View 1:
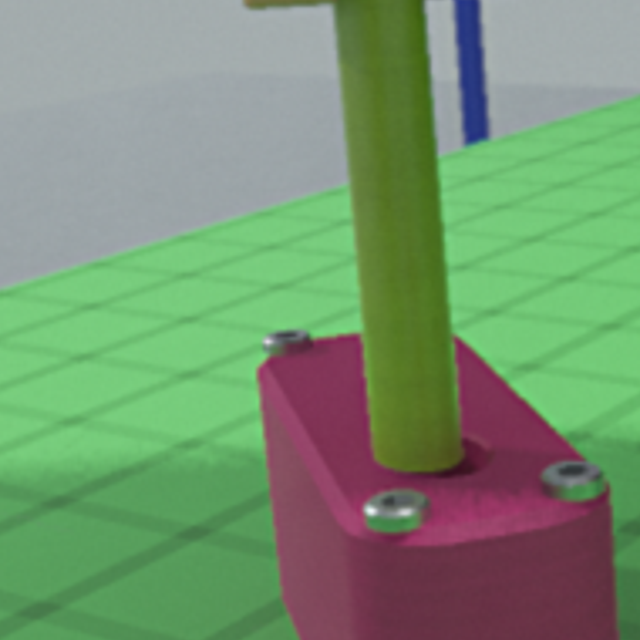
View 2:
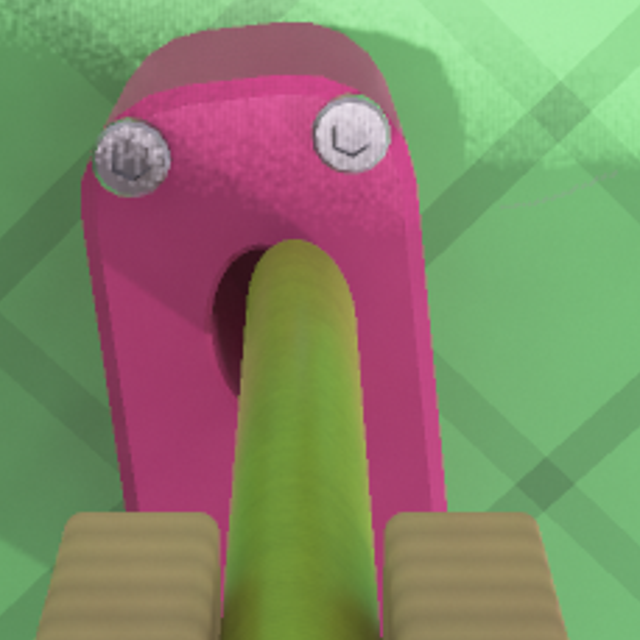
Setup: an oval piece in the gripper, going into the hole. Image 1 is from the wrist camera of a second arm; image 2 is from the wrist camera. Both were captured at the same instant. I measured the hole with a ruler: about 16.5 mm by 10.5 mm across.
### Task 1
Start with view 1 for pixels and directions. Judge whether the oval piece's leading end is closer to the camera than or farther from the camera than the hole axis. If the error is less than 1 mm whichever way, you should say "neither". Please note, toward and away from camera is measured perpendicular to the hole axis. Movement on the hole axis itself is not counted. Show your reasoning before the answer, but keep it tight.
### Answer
View 1: tip at (417, 454), hole at (441, 451)
View 2: tip at (301, 320), hole at (269, 336)
Let g be the gap along the axis, d the offset away from view 1's camera, and s the offset to the right in view 1
s ≈ -2.8 mm
In view 1 it looks 0.0 mm out along the axis: 0.94 g + 0.34 d = 0.0
In view 2 it looks -1.6 mm out along the axis: 0.32 g + 0.94 d - 0.07 s = -1.6
Solving: g = 0.8 mm, d = -2.2 mm
=> Closer

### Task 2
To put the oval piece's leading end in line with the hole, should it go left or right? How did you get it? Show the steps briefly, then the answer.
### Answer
Tip at (417, 454), hole at (441, 451)
Gap along the axis ≈ 0.7 mm
Pushed straight in, it lands at (418, 460)
Its miss has a component of 24.1 px left
Scale that way ≈ 8.73 px/mm
Offset = 24.1 / 8.73 = 2.8 mm
=> Right

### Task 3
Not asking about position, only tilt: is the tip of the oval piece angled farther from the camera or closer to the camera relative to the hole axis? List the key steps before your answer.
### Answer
If it were straight, the oval piece would be seen about 70° from end-on
It's seen about 75° from end-on
Its rear end leans 75 - 70 = 5° farther from the camera, so its tip points closer to the camera
=> Closer

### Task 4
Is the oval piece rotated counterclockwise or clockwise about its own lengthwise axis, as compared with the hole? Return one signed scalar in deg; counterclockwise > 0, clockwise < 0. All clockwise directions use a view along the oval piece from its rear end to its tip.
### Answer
2

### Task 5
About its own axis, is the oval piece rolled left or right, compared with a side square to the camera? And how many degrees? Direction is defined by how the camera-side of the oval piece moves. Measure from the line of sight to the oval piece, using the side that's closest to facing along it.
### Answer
13° right
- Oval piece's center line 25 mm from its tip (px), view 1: (399, 237)
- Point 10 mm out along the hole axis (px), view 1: (434, 369)
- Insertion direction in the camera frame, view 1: [0.05, 0.95, 0.30]
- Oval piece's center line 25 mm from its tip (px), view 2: (301, 447)
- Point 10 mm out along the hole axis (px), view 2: (268, 374)
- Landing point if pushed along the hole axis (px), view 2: (301, 317)
